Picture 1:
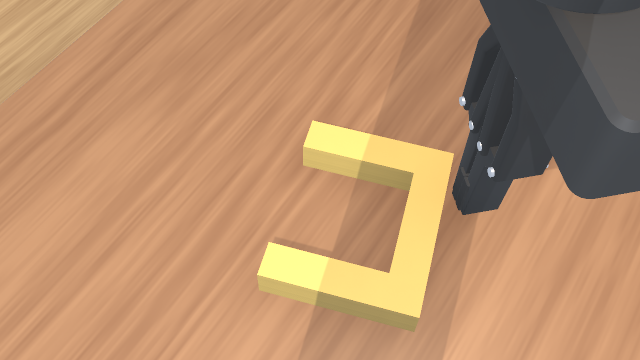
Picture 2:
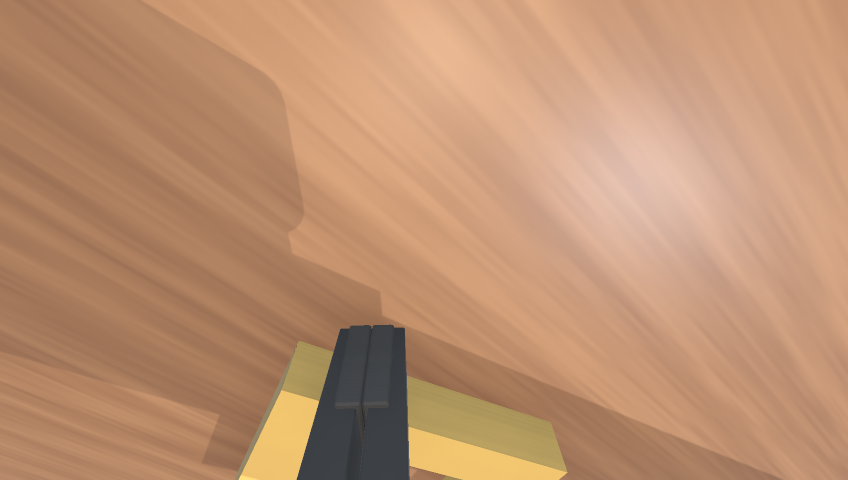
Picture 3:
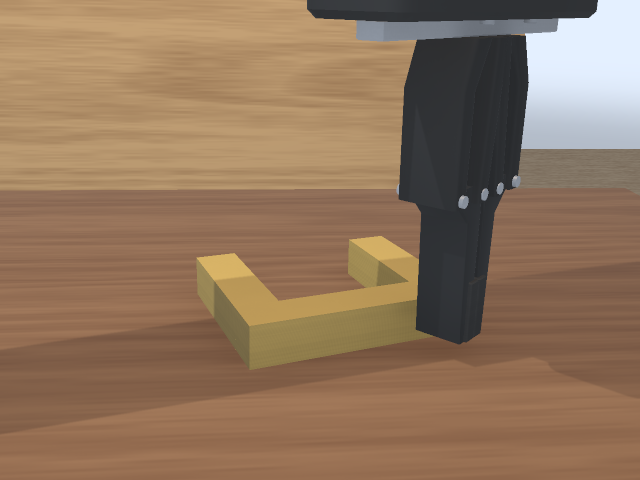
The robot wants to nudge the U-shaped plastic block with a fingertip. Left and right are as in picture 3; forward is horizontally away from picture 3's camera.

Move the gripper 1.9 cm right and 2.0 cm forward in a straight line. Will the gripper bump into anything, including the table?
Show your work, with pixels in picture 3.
Path of the gripper's tip: (448, 329) to (484, 310)
Height above the table: 1.1 cm to 1.1 cm
After 0.9 cm, a finger hits the U-shaped plastic block at (451, 294).
Answer: Yes
